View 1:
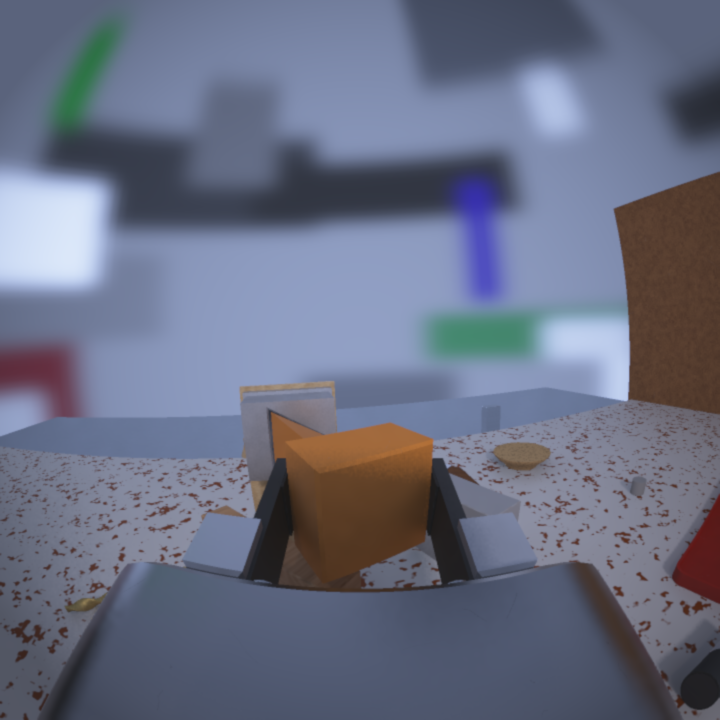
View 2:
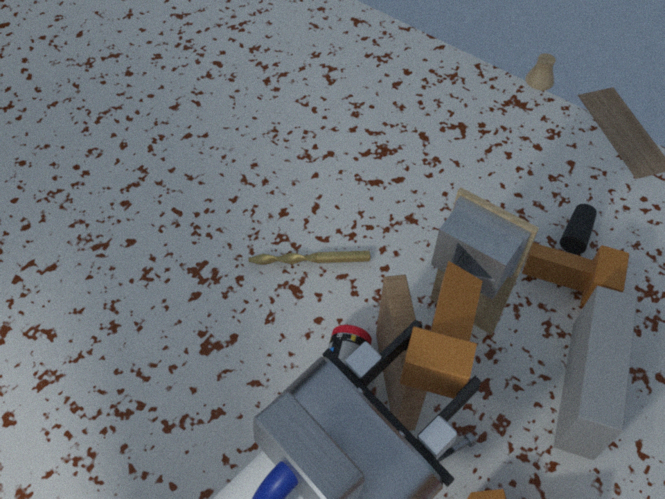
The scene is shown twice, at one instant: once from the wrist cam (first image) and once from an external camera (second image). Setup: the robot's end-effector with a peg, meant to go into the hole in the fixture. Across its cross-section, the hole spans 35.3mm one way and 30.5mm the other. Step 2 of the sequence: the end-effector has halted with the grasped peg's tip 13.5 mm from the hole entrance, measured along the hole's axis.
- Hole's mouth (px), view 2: [466, 265]
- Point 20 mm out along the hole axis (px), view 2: [451, 285]
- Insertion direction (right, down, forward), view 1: [-0.22, -0.04, 0.97]
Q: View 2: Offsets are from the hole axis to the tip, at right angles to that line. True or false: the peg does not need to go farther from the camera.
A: False
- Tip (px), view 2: [457, 274]
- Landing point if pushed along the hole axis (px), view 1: [289, 431]
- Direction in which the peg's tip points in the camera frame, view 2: [0.28, -0.82, 0.50]
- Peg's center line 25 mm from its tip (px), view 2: [450, 307]
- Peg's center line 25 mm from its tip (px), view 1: [309, 456]
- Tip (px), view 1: [289, 438]
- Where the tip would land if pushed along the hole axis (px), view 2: [467, 260]
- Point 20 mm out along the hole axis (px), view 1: [290, 453]
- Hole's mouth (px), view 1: [290, 441]
